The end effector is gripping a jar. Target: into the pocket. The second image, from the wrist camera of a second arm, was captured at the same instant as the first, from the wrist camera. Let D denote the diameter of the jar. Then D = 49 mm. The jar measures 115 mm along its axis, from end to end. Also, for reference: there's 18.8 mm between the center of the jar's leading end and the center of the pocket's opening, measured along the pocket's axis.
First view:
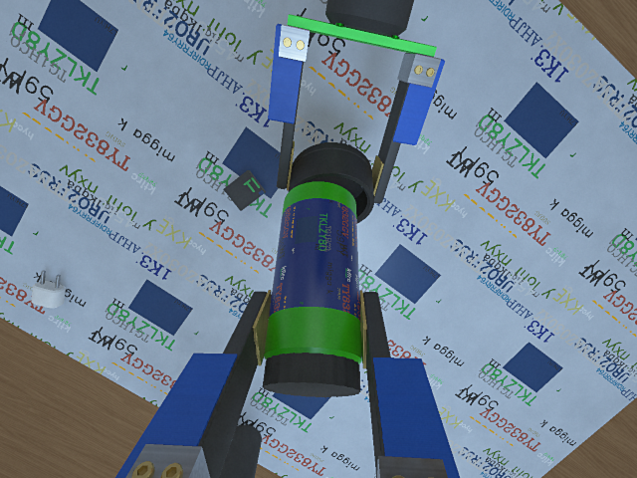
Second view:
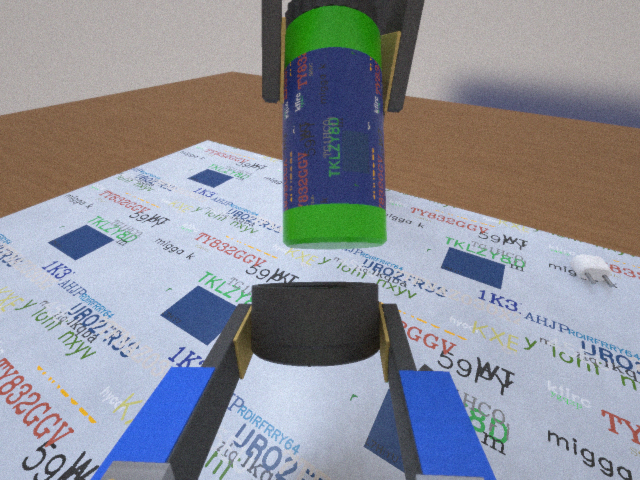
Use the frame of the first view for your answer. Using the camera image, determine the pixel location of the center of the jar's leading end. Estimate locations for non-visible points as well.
[319, 204]
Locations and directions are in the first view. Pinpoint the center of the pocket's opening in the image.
[330, 204]
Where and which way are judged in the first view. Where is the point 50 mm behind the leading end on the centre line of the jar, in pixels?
[316, 270]
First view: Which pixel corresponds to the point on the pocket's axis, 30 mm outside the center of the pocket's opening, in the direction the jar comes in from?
[329, 236]
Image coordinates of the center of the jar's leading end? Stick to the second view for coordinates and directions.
[334, 246]
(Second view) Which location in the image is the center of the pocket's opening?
[315, 284]
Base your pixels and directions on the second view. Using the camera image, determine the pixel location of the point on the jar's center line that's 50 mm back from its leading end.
[332, 144]
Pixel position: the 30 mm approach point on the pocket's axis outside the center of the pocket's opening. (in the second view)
[314, 228]
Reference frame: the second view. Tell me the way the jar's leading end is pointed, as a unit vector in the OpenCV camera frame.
[0.01, 1.00, -0.09]
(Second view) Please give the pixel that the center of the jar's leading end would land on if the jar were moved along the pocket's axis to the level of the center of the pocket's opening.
[335, 286]
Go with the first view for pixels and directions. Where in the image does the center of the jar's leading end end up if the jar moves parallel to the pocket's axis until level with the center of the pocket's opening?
[320, 184]
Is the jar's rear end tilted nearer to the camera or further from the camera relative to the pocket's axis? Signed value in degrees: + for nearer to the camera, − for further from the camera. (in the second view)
0
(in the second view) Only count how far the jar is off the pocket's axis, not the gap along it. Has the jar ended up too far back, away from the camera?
No
